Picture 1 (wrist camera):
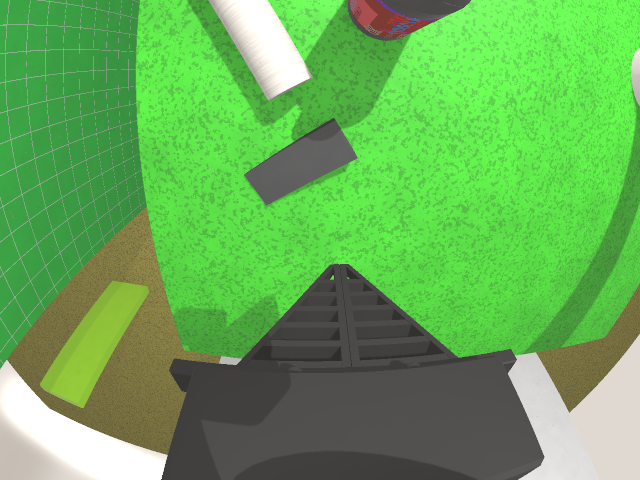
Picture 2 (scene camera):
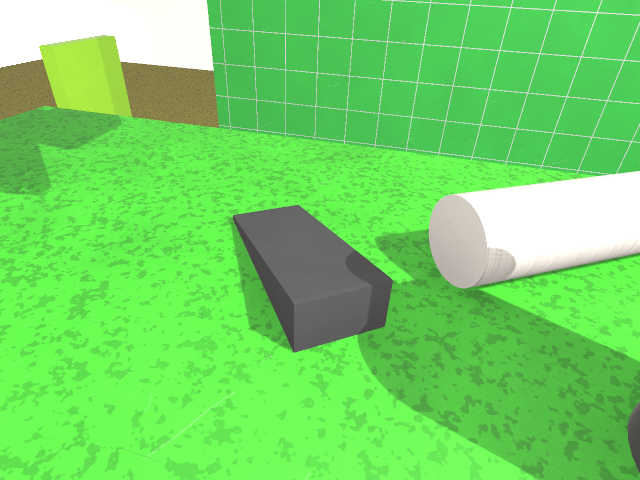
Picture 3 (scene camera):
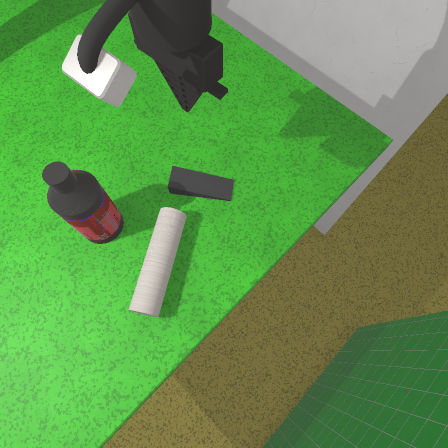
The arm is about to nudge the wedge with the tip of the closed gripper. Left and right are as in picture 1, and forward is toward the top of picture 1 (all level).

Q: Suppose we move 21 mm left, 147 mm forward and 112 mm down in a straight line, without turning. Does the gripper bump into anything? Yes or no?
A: Yes
